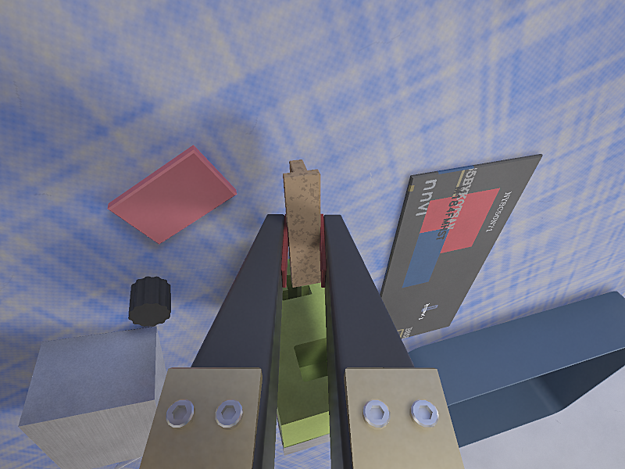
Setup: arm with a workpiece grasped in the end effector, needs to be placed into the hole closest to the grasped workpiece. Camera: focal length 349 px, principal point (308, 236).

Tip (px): (304, 275)
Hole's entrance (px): (293, 285)
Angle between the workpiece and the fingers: 96°
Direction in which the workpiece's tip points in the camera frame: [0.03, 0.78, 0.63]
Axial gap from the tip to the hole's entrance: 10.9 mm
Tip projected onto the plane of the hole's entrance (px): (303, 293)
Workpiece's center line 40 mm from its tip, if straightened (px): (304, 189)
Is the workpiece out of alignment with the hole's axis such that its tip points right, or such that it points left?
Right
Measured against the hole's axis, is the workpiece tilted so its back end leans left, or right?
Left
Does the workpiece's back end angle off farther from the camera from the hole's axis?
Yes
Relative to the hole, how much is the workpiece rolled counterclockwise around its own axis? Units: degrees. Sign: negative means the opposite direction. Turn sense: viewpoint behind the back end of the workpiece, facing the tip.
-4
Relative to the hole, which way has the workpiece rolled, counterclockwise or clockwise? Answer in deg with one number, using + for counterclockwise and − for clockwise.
-4
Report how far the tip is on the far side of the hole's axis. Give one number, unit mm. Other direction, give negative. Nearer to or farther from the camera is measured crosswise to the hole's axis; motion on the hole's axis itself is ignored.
-3.8
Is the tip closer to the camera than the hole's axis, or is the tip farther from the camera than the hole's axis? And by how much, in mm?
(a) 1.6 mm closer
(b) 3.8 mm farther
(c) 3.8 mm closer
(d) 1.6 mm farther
c
